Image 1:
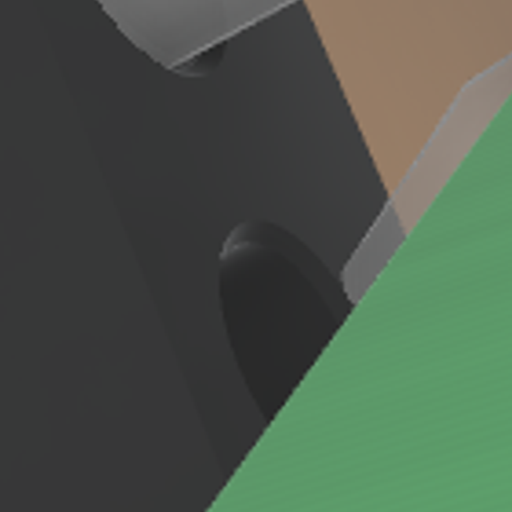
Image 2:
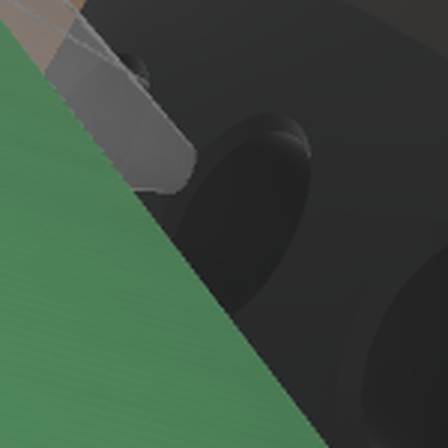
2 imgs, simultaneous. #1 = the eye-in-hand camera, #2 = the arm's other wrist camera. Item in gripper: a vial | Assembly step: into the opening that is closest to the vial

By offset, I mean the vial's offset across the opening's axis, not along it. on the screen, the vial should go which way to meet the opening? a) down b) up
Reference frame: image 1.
a

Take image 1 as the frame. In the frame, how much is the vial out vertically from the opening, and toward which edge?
1.5 mm, toward the top edge

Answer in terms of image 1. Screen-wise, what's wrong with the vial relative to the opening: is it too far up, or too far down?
It's too far up on the screen.

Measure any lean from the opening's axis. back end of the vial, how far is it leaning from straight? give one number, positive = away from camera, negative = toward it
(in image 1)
-3.6°

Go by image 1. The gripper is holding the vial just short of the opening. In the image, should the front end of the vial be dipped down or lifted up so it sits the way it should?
up

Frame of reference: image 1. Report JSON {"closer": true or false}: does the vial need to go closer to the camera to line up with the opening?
{"closer": true}
